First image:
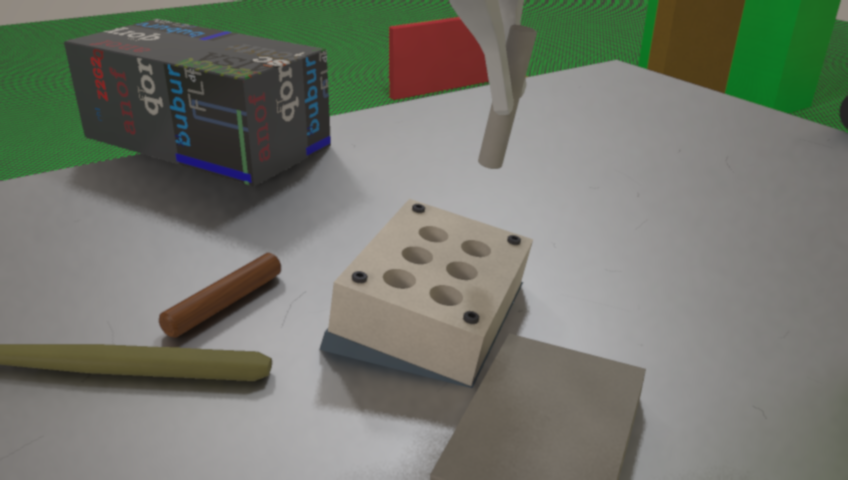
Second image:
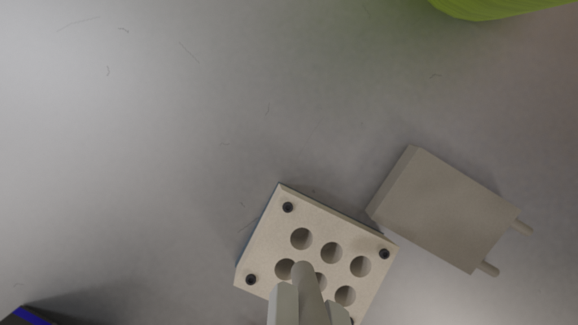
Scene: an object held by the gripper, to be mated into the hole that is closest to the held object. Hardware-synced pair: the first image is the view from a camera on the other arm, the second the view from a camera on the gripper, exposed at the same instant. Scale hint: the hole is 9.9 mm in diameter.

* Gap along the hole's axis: 28.2 mm
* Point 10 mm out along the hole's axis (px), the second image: (305, 247)
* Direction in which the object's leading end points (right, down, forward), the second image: [-0.04, -0.04, 1.00]
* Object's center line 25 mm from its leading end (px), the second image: (311, 316)
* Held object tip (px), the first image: (489, 164)
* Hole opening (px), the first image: (475, 248)
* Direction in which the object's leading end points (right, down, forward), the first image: [-0.18, 0.86, 0.47]
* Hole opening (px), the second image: (301, 238)
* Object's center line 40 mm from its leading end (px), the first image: (522, 33)
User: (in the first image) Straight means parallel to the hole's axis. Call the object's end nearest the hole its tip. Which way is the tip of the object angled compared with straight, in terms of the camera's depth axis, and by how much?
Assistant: Toward the camera, 4°
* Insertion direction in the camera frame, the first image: [-0.16, 0.83, 0.53]
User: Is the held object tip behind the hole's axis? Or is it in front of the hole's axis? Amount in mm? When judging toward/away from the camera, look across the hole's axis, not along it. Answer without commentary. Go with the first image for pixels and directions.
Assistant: Behind, 3.4 mm
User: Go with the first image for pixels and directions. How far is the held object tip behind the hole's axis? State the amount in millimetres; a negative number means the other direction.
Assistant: 3.4
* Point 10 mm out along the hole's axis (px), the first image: (482, 221)
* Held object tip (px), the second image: (302, 271)
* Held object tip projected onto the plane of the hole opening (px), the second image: (292, 240)
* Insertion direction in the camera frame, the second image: [-0.10, -0.07, 0.99]
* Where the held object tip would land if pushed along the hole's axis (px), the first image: (471, 241)
